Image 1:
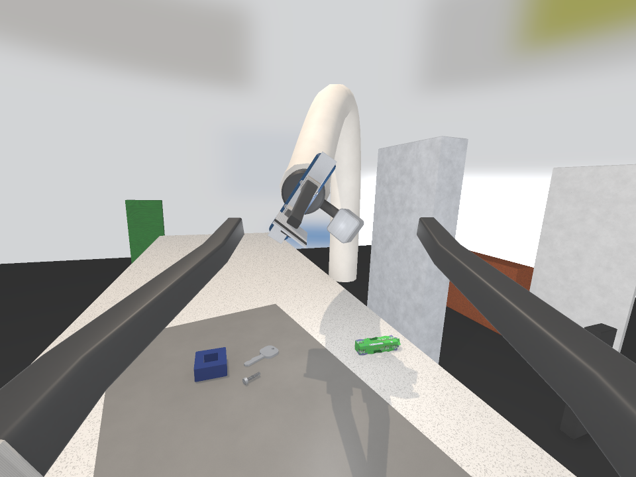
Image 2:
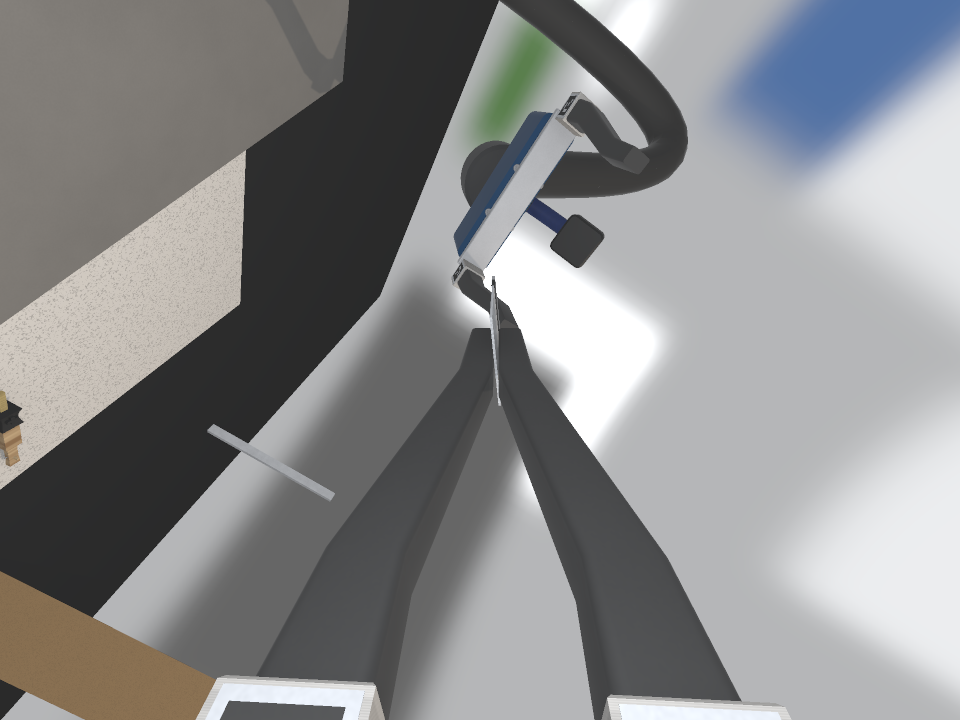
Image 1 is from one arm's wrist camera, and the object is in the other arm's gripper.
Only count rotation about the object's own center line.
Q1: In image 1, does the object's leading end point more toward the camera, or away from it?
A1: Toward
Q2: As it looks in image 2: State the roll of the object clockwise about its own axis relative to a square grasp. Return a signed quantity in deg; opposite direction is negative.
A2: -5
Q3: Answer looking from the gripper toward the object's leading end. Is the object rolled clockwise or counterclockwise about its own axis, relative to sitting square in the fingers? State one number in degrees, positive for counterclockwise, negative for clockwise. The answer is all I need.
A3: 5
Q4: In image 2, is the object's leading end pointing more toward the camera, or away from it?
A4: Away
